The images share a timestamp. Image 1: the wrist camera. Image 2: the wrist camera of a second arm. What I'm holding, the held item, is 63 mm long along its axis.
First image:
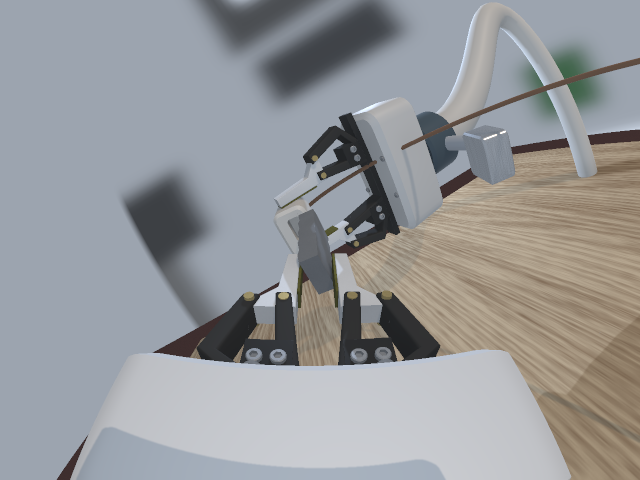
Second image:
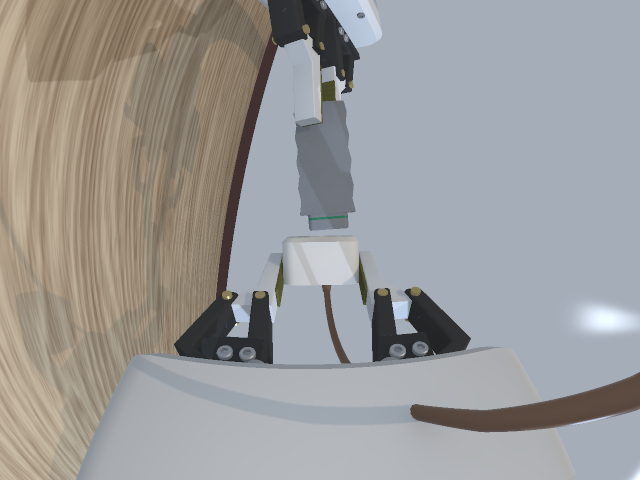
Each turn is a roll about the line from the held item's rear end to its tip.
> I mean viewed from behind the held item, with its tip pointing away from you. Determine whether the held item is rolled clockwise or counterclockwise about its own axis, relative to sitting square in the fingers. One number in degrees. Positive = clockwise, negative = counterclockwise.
-24

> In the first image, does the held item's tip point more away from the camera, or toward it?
Away
